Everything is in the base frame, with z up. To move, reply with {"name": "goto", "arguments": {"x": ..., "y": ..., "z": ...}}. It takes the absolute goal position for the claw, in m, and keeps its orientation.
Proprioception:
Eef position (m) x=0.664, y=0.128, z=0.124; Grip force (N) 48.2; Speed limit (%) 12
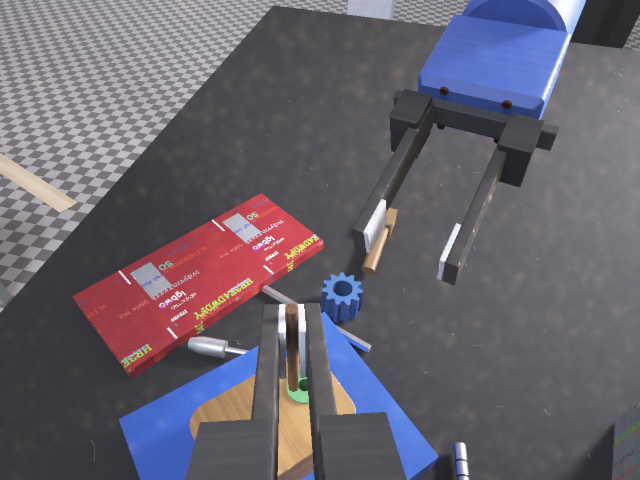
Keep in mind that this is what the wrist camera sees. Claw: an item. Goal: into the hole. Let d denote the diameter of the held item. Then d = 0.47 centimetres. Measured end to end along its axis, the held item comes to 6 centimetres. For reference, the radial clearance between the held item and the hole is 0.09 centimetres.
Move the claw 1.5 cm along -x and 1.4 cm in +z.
{"name": "goto", "arguments": {"x": 0.649, "y": 0.128, "z": 0.138}}

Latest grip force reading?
48.2 N

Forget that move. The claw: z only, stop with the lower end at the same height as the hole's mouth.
{"name": "goto", "arguments": {"x": 0.664, "y": 0.128, "z": 0.111}}
